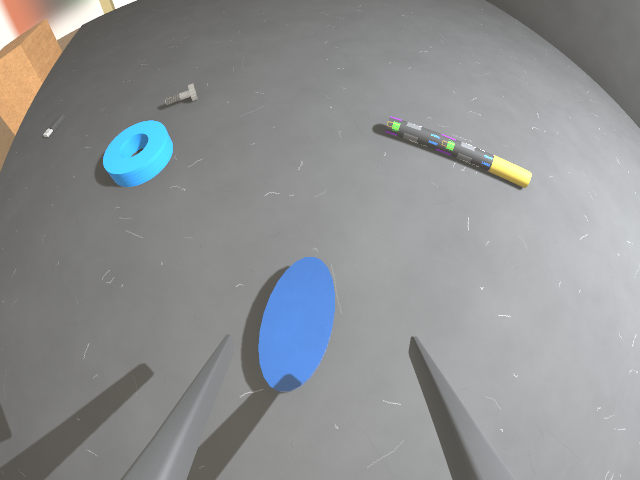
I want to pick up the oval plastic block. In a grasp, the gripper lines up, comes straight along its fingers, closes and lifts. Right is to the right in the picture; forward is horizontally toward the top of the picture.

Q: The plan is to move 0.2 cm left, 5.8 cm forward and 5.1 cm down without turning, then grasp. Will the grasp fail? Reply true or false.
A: true

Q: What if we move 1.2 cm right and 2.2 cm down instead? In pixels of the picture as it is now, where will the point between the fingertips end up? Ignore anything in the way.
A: (346, 352)

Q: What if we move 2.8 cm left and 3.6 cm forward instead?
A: (259, 263)
